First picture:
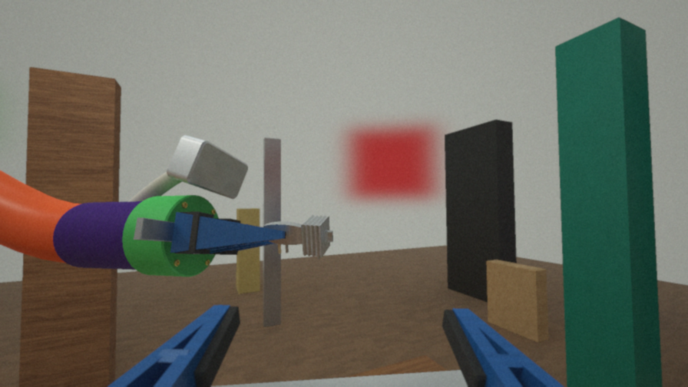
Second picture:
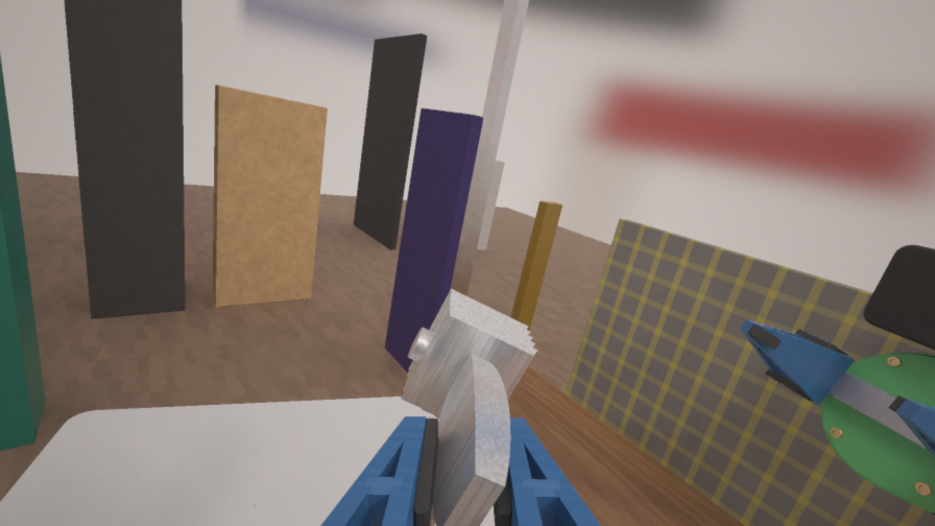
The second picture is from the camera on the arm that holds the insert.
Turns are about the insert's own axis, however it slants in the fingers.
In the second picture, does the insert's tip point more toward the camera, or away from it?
Away

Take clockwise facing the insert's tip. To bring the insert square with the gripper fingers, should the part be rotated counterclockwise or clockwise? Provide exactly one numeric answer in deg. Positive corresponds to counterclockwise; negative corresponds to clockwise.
-26

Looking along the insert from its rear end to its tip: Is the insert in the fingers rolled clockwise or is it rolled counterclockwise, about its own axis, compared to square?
Clockwise

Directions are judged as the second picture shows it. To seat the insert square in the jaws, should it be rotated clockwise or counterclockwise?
Counterclockwise

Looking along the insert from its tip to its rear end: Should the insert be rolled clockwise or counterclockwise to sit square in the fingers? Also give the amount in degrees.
Clockwise, 26 degrees
